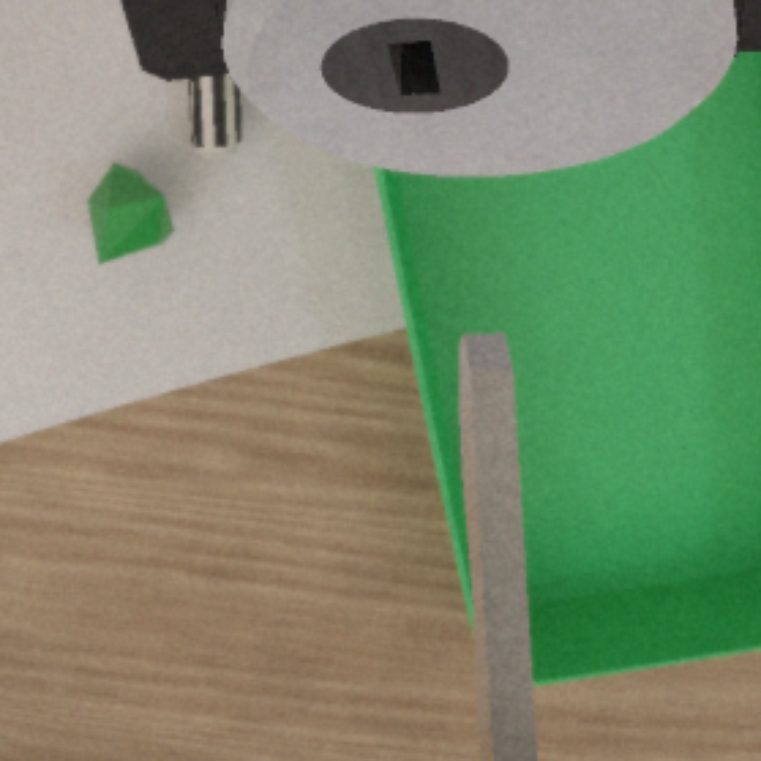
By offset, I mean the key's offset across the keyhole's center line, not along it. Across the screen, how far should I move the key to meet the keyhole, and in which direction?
4.3 mm to the left
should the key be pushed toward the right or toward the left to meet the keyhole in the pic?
toward the left
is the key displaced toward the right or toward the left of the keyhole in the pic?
toward the right
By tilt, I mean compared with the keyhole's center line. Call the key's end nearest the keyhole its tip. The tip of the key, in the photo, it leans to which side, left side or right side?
left
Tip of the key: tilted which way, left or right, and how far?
2° to the left
